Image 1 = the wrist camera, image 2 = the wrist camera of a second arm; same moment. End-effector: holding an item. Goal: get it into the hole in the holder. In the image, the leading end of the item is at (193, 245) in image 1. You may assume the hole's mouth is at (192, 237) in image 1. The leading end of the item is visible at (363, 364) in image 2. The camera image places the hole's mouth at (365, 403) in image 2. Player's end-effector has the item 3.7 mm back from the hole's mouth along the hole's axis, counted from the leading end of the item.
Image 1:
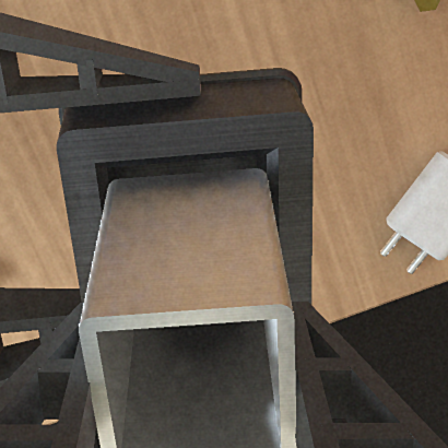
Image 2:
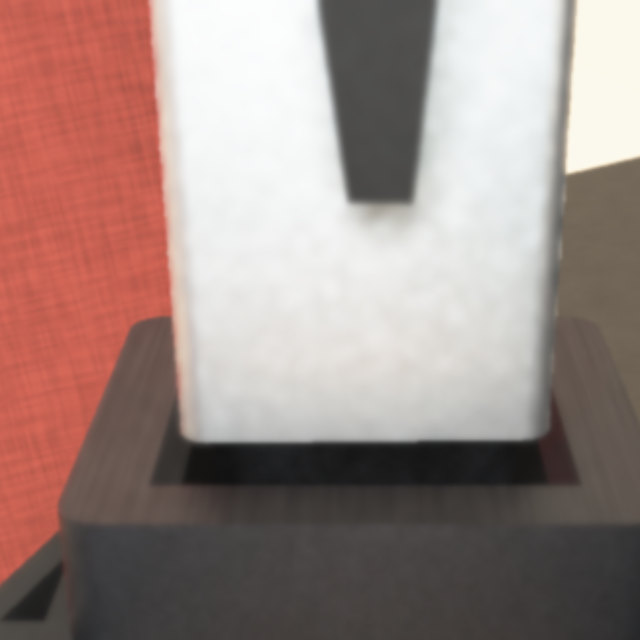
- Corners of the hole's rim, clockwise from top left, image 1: (106, 171), (267, 158), (270, 295), (124, 308)
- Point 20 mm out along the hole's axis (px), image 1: (198, 288)
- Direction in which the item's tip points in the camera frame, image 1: [-0.01, -0.54, 0.84]
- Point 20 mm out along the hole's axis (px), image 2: (365, 181)
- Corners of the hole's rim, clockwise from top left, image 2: (210, 344), (519, 344), (553, 475), (176, 475)
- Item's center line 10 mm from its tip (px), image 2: (362, 256)
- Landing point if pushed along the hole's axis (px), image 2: (363, 403)
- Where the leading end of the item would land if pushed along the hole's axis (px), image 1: (192, 236)
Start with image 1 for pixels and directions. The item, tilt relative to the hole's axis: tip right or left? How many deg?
Right, 3 degrees
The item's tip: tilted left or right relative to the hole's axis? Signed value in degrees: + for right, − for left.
3
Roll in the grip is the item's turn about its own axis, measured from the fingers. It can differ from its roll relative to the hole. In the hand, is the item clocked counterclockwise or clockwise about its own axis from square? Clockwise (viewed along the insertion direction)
Counterclockwise
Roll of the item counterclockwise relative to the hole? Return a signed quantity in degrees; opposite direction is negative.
1
